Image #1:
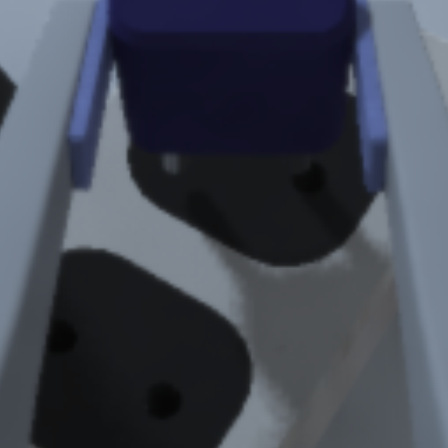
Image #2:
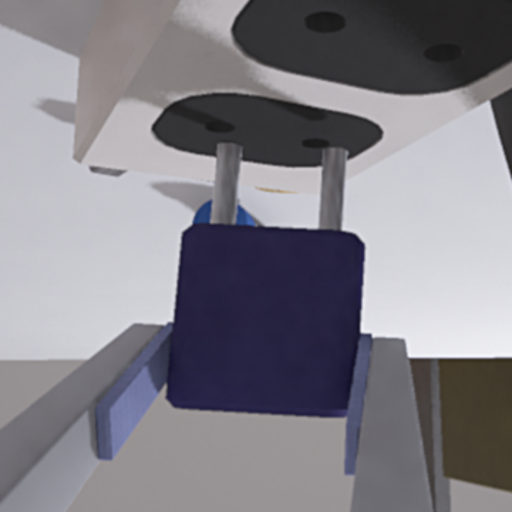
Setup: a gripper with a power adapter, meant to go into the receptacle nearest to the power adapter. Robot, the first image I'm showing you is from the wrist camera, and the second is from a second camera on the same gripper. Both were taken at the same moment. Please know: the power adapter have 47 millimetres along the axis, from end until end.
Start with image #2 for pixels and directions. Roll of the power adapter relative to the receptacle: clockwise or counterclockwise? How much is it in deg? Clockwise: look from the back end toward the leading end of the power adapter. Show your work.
Across its leading end, its midline runs from (218, 142) to (347, 149)
Matched to the receptacle, that would run from (220, 133) to (339, 157)
So it's rolled about 31° counterclockwise
Final answer: 31° counterclockwise

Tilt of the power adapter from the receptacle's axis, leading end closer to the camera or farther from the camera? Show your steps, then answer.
If it were straight, the power adapter would be seen about 70° from end-on
It's seen about 74° from end-on
Its back end leans 74 - 70 = 4° farther from the camera, so its leading end points closer to the camera
Final answer: closer

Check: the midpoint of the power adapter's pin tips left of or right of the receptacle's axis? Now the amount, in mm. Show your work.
Leading end at (282, 145), receptacle at (268, 135)
Gap along the axis ≈ 3.3 mm
Pushed straight in, it lands at (282, 128)
Its miss has a component of 13.9 px right
Scale that way ≈ 5.52 px/mm
Offset = 13.9 / 5.52 = 2.5 mm
Final answer: 2.5 mm right

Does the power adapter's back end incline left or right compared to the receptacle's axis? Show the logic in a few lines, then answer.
Leading end at (282, 145)
30 mm back along its center line: (269, 313)
If it were straight, that would be at (282, 312)
The difference has a component of 12.6 px left
At about 5.86 px/mm, that's 12.6 / 5.86 = 2.2 mm
Its back end leans asin(2.2 / 30) = 4° that way, so its leading end points right
Final answer: left

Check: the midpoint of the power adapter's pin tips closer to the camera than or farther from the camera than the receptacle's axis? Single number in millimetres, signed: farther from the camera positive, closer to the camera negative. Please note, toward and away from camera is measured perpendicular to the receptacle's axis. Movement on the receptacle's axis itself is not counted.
-3.9

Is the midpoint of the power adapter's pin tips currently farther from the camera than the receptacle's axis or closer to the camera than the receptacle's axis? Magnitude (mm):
3.9 mm closer
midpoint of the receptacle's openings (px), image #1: (257, 151)
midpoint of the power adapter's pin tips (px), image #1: (236, 163)
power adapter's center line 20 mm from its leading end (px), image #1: (234, 99)
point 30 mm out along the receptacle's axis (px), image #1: (240, 62)
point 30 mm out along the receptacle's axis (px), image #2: (267, 296)
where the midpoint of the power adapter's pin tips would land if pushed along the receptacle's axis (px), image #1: (238, 171)

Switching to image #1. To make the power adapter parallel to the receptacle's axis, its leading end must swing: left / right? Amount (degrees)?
5° right

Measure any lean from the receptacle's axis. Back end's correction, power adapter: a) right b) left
b
